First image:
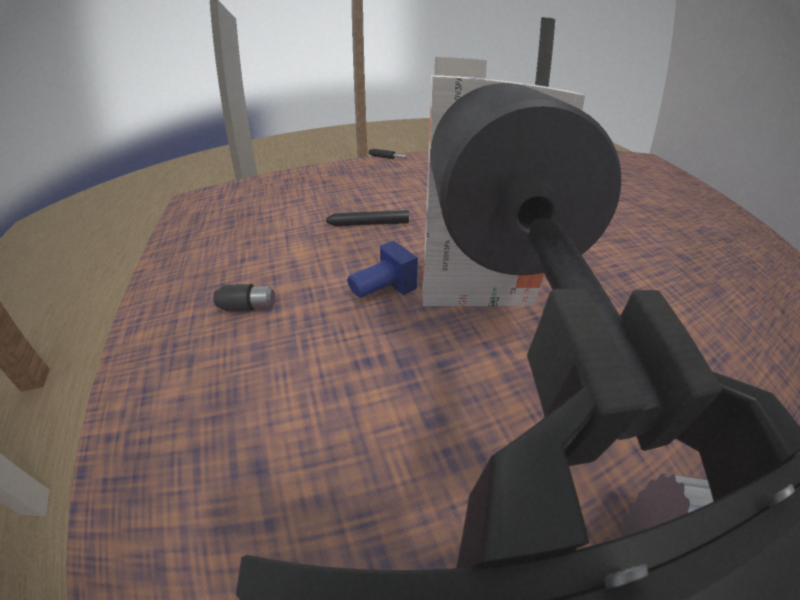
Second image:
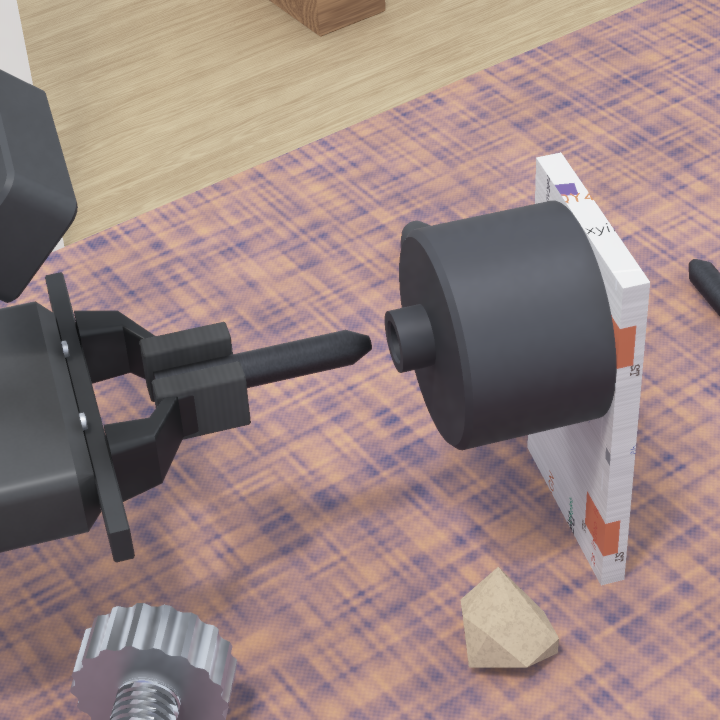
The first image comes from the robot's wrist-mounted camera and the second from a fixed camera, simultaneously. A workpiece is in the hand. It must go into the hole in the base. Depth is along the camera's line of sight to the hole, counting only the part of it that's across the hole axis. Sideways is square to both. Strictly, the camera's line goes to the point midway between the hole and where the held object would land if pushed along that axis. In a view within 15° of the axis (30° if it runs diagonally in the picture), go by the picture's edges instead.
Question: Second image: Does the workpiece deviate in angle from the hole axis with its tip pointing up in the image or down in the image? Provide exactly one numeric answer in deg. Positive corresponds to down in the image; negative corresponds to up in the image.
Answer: 0
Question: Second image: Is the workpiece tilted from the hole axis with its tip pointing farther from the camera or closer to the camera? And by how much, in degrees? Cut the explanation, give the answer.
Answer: 0 degrees
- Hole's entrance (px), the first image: (536, 215)
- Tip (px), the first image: (538, 224)
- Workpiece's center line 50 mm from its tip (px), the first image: (609, 350)
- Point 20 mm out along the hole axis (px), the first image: (558, 249)
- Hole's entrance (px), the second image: (393, 342)
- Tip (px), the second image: (369, 342)
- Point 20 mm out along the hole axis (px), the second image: (331, 355)
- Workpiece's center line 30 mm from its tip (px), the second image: (275, 363)
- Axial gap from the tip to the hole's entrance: 7 mm
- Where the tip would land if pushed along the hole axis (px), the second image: (391, 337)
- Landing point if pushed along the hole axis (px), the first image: (531, 214)
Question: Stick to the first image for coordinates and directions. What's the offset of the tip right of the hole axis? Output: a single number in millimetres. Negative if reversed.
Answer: -1
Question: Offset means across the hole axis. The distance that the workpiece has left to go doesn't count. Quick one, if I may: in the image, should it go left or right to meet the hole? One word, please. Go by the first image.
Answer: right
